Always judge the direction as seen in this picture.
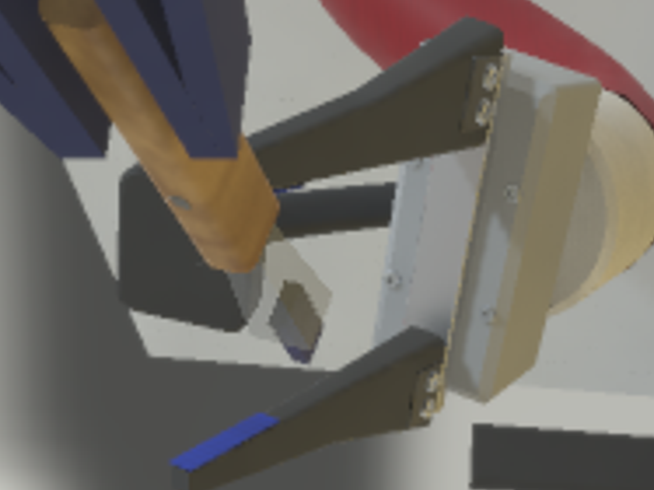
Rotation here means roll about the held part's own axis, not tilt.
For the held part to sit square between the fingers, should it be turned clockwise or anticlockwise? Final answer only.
Anticlockwise
